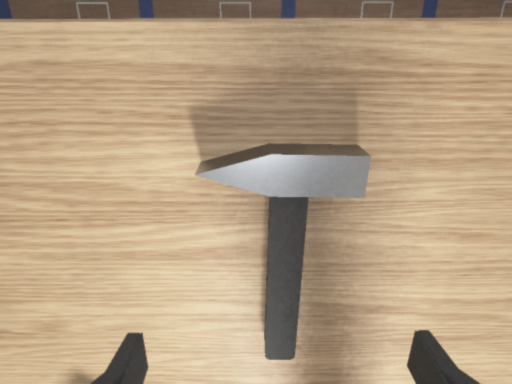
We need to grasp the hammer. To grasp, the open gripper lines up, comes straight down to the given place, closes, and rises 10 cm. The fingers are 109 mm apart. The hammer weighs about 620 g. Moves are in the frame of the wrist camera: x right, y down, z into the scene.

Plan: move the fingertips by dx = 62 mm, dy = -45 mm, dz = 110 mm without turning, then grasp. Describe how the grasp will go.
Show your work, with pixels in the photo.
Open fingertips: (278, 219) and (425, 218)
Their height above the table: 12 mm
Way in: a finger hits the hammer at (278, 237).
Answer: A finger hits the hammer on the way in.
